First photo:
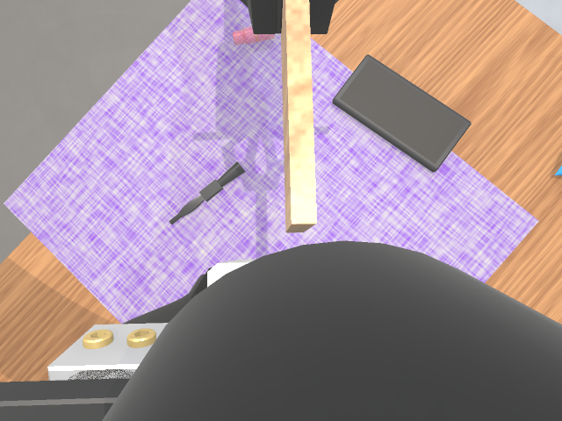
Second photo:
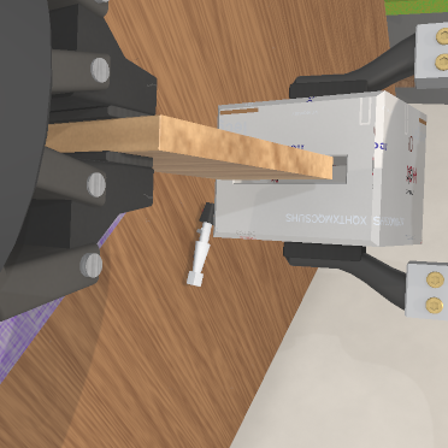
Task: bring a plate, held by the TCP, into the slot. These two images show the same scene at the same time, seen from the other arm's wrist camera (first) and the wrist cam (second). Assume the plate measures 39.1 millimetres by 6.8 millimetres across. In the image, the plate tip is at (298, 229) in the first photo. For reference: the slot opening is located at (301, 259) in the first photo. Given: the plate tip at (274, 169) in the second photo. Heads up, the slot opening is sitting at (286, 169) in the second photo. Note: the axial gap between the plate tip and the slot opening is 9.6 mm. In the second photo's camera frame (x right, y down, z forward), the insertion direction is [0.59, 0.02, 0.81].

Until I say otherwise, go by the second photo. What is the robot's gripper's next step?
It's lined up and straight, so push it straight in.
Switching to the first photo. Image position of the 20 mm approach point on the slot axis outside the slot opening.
(299, 197)
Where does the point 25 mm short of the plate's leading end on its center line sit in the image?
(296, 152)
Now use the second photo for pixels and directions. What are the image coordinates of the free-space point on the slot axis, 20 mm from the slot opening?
(258, 164)
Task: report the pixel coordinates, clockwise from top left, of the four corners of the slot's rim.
(234, 158), (346, 155), (345, 182), (233, 182)
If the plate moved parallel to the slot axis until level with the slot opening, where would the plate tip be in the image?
(287, 171)
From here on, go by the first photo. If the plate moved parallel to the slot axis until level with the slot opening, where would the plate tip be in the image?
(299, 259)
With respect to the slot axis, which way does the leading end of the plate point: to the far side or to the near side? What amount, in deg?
0 degrees
